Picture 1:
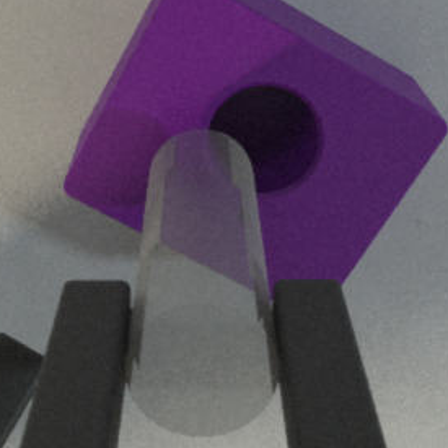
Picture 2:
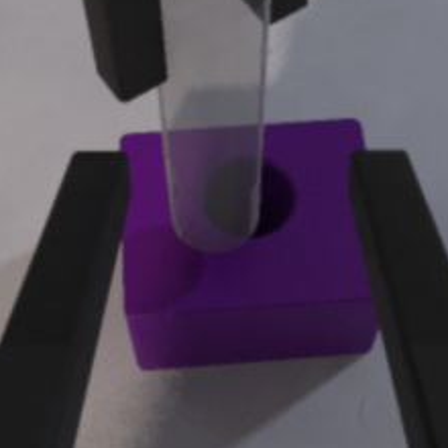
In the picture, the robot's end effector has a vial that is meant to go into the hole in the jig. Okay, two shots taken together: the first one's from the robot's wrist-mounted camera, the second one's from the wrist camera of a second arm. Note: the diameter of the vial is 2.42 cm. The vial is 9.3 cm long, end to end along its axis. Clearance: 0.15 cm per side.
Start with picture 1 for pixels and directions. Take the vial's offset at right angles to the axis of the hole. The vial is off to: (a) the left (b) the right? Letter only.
a
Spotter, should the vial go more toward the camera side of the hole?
Yes
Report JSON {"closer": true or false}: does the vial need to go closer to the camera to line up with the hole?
{"closer": true}
